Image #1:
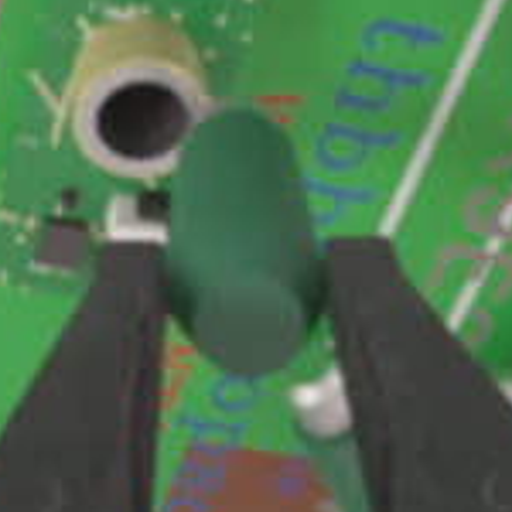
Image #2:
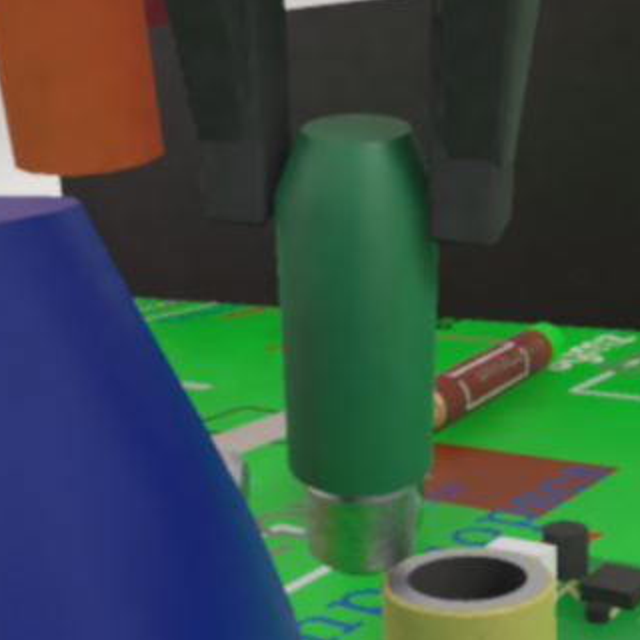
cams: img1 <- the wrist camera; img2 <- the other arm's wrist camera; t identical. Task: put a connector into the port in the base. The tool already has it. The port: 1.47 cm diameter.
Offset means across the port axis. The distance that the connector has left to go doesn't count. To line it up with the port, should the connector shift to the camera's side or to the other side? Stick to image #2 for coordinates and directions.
the camera's side
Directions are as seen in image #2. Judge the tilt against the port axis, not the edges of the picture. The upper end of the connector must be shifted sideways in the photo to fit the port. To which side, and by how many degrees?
Left, 2.9°
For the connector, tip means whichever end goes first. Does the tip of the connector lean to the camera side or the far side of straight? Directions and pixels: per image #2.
It leans to the far side, by 14.0°.
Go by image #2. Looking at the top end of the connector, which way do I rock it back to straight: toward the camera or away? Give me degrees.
Away from the camera, 14.0°
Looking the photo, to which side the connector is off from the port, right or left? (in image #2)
Left
